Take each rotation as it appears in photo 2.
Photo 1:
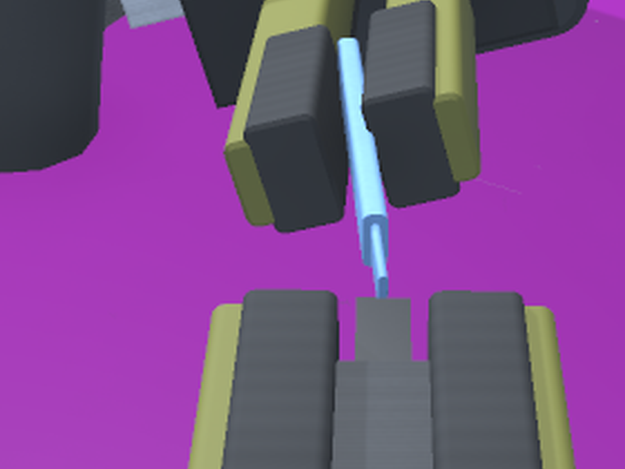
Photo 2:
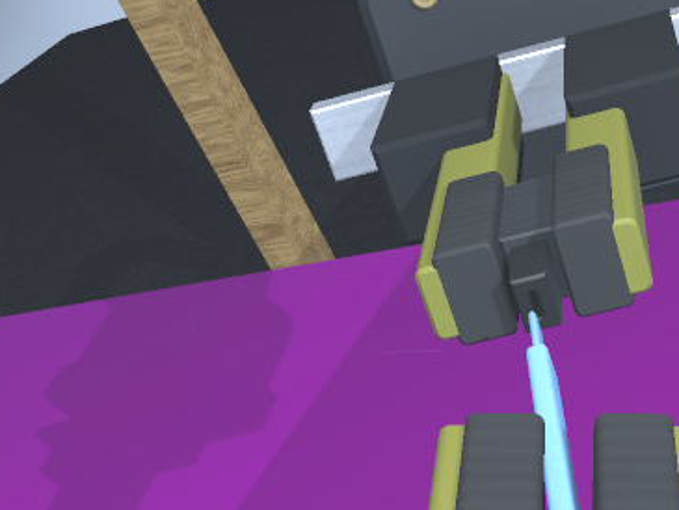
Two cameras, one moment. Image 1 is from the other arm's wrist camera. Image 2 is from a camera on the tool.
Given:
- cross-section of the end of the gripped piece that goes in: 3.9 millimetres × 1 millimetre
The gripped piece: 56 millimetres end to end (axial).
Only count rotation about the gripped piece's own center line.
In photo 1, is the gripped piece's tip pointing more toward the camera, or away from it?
toward
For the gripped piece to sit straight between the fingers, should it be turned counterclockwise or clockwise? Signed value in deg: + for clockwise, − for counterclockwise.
+16
